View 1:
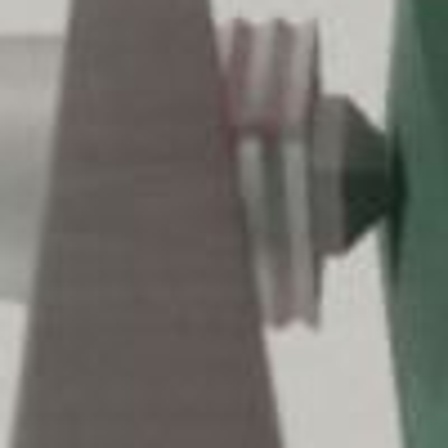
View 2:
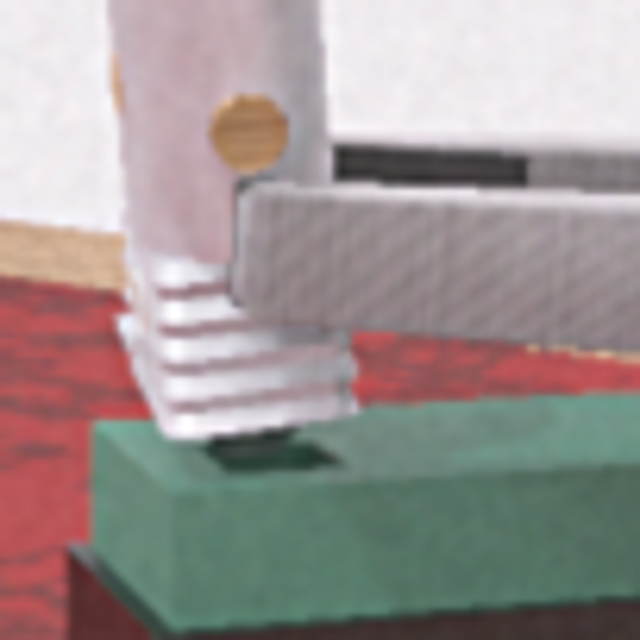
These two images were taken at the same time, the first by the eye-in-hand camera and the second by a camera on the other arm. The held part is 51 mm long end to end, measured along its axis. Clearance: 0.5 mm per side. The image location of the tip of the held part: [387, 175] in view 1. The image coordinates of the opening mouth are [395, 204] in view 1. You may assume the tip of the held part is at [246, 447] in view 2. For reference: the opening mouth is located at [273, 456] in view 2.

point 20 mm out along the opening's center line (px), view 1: [168, 198]
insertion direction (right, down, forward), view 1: [1.00, 0.02, -0.06]
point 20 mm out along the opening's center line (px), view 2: [275, 244]
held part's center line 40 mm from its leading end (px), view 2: [215, 23]
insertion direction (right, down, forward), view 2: [0.00, 0.95, 0.32]
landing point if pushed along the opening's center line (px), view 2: [246, 453]
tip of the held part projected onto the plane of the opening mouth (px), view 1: [394, 176]
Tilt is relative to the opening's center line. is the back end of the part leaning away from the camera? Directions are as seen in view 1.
yes
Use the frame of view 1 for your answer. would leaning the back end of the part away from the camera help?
no
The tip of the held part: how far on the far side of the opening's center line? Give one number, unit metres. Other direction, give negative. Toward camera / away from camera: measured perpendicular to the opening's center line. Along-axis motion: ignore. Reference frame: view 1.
0.001
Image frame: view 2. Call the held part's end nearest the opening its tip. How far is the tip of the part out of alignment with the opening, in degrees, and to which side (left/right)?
4 degrees, right
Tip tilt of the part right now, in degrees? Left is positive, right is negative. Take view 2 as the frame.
-4°
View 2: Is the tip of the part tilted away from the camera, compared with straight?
Yes
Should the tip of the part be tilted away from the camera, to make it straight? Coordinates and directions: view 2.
No
